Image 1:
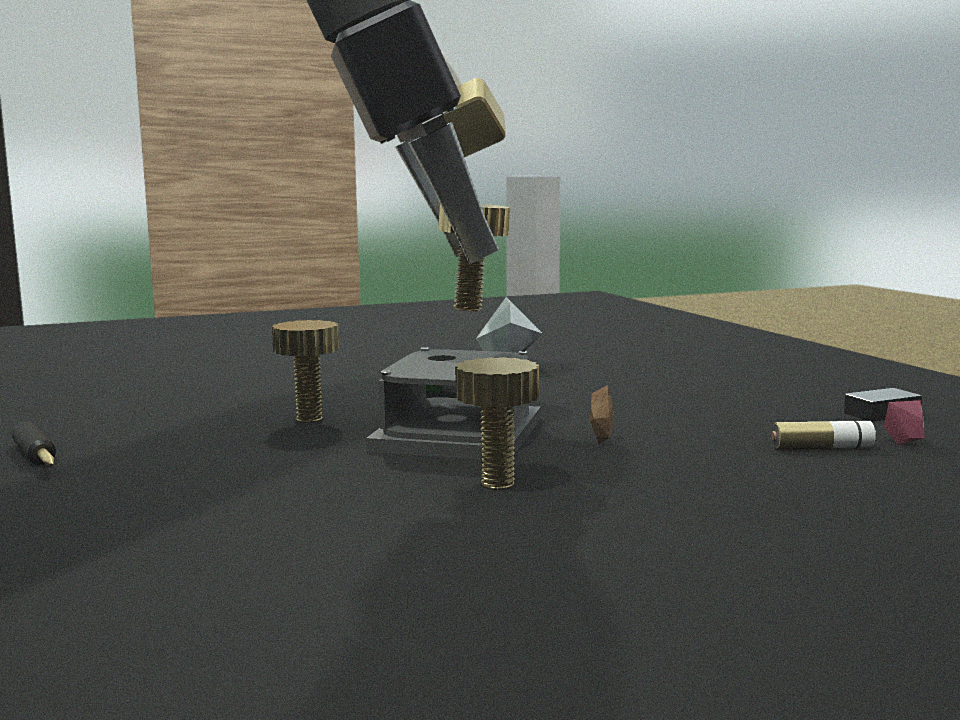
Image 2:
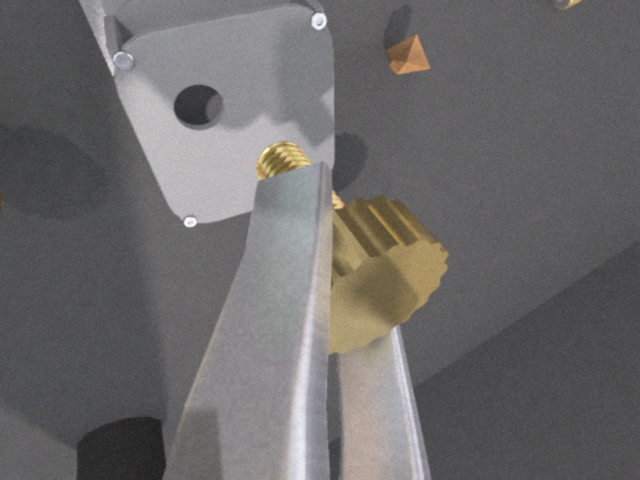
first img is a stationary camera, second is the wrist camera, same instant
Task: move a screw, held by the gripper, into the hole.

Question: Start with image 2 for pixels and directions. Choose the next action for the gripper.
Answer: Swing the screw's back end 5° left, pivoting on its tip. Move the screw 15.9 mm left and 9.4 mm toward the camera. Then push it straight in.
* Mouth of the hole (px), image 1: (441, 358)
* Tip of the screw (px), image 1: (467, 309)
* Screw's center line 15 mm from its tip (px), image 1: (469, 282)
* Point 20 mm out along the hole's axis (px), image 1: (441, 323)
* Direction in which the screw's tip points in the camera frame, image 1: [-0.08, 0.98, 0.21]
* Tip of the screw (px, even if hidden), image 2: (278, 162)
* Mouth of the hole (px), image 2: (199, 108)
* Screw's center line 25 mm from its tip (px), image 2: (314, 213)
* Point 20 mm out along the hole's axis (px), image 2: (212, 141)
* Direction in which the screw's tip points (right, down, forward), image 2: [-0.45, -0.67, 0.59]
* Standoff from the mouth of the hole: 29.5 mm
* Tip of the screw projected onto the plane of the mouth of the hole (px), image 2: (253, 113)
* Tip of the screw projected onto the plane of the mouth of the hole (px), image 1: (468, 361)
